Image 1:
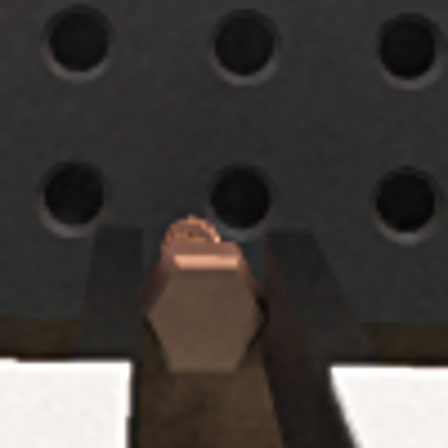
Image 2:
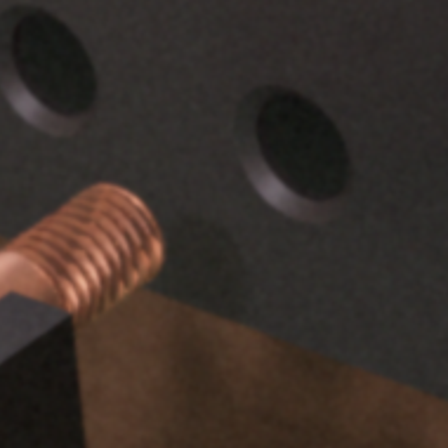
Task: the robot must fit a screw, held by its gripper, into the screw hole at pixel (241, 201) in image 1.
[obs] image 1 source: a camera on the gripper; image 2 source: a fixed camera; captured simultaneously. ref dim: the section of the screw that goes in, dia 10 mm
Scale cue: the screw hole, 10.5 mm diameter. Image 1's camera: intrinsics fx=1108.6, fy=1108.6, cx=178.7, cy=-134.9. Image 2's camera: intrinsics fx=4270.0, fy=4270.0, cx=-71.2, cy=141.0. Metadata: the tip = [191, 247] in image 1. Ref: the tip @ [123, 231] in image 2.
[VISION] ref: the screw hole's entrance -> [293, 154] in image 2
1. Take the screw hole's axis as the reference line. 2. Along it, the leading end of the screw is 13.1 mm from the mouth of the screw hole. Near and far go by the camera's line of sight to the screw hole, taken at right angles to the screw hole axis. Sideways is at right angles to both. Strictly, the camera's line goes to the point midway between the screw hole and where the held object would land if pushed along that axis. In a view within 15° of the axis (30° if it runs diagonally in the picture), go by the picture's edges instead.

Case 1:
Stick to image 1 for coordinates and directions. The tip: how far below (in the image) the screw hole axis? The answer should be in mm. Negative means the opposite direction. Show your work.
Tip at [191, 247], screw hole at [241, 201]
Gap along the axis ≈ 13.1 mm
Pushed straight in, it lands at [188, 225]
Its miss has a component of 22.7 px down in the image
Scale that way ≈ 5.79 px/mm
Offset = 22.7 / 5.79 = 3.9 mm
Answer: 3.9

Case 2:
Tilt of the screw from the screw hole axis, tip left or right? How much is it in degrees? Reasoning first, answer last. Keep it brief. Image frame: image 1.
Tip at [191, 247]
30 mm back along its center line: [205, 312]
If it were straight, that would be at [199, 311]
The difference has a component of 5.6 px right
At about 7.33 px/mm, that's 5.6 / 7.33 = 0.8 mm
Its back end leans asin(0.8 / 30) = 2° that way, so its tip points left
Answer: 2° left

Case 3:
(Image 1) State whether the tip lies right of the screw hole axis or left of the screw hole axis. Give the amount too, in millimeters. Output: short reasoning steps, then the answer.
Tip at [191, 247], screw hole at [241, 201]
Gap along the axis ≈ 13.1 mm
Pushed straight in, it lands at [188, 225]
Its miss has a component of 52.5 px left
Scale that way ≈ 5.7 px/mm
Offset = 52.5 / 5.7 = 9.2 mm
Answer: 9.2 mm left
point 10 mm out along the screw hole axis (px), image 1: [246, 217]
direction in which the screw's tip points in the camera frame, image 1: [-0.05, 0.05, 1.00]
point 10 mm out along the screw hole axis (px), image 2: [222, 203]
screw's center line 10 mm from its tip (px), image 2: [51, 282]
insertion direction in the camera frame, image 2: [0.67, -0.42, 0.61]
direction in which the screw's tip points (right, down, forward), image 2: [0.65, -0.43, 0.62]
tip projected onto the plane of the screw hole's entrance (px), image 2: [216, 167]
